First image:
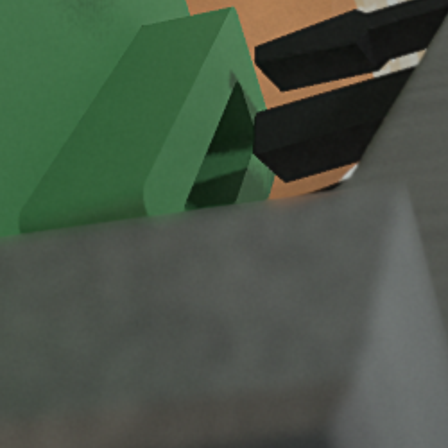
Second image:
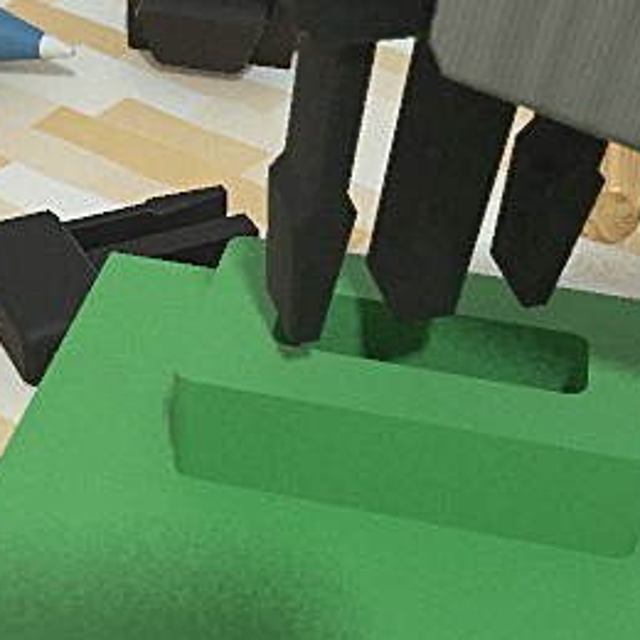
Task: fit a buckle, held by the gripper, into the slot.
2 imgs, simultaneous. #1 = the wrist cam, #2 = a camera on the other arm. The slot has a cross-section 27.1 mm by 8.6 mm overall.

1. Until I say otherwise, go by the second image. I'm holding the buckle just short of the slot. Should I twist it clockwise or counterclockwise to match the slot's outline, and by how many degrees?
Clockwise, 30.6 degrees.
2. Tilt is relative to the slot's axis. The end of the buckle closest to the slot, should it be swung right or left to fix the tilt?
It should be swung right.
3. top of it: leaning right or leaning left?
right
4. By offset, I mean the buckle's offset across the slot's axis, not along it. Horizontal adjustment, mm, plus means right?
2.6 mm
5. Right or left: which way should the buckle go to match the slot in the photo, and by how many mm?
Right, 2.6 mm
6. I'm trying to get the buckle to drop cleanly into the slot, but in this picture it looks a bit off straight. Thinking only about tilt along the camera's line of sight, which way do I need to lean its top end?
Away from the camera
